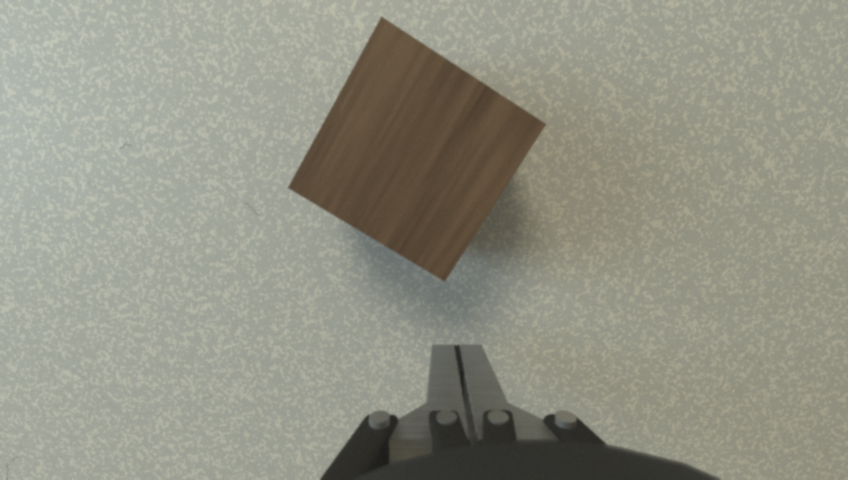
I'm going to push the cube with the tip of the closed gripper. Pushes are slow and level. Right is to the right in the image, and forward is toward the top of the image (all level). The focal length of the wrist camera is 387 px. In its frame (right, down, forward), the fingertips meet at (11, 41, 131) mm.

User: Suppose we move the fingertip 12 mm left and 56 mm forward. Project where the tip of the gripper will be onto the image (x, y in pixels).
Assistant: (421, 193)

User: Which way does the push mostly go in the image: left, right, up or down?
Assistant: up

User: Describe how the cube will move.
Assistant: It slides along with almost no turn.
